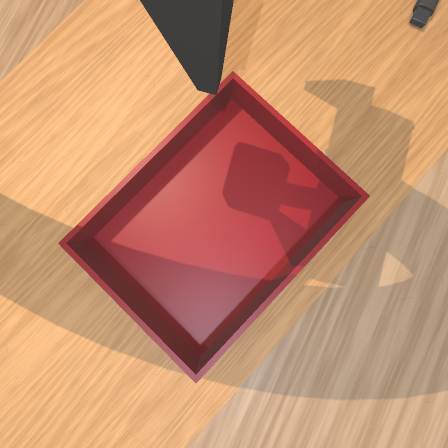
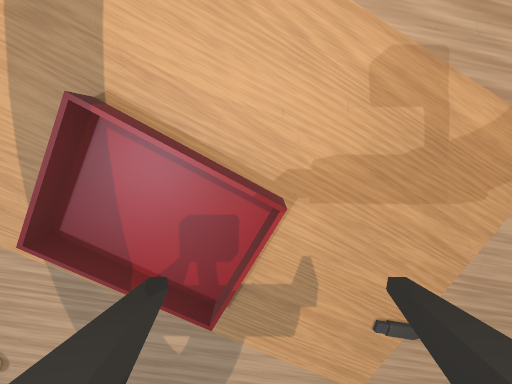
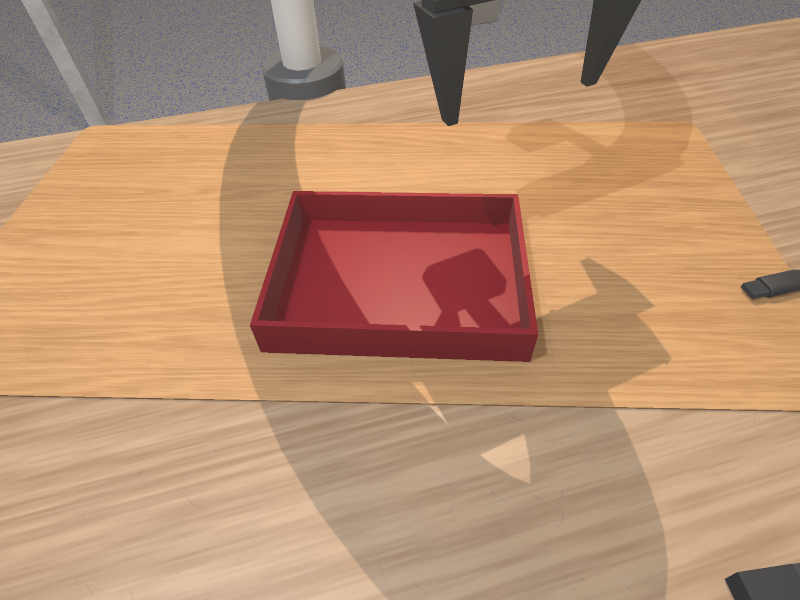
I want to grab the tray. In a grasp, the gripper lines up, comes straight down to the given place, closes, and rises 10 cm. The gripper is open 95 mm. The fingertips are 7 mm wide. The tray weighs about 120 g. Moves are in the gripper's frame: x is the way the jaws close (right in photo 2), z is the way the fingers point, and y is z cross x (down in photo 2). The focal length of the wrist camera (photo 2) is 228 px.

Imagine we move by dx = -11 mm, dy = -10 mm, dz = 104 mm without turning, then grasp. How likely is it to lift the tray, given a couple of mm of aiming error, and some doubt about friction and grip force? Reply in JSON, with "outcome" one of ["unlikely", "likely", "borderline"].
{"outcome": "borderline"}

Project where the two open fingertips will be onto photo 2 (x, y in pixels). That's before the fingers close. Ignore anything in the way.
[198, 195] and [308, 195]

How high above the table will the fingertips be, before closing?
4 mm
